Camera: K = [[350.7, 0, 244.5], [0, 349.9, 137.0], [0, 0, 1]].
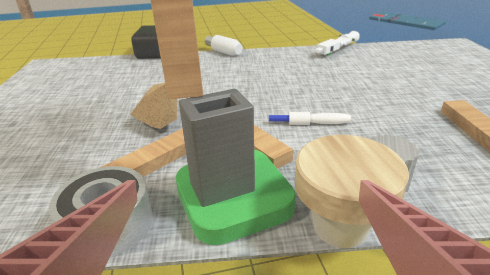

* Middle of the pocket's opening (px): (215, 102)
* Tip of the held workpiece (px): (185, 94)
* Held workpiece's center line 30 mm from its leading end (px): (175, 21)
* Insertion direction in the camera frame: [0.03, 0.84, 0.54]
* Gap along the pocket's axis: 0 mm
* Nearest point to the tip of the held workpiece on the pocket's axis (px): (215, 102)
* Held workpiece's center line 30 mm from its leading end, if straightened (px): (176, 21)
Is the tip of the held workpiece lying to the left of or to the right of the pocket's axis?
Left
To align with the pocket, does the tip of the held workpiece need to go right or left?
Right
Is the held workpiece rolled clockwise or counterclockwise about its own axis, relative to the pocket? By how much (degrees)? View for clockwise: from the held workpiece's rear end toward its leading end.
Clockwise, 16.2°
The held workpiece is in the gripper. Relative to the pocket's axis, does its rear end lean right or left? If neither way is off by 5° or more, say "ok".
ok
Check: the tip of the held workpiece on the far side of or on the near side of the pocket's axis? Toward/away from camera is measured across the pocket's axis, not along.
Far side
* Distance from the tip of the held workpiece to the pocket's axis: 15 mm
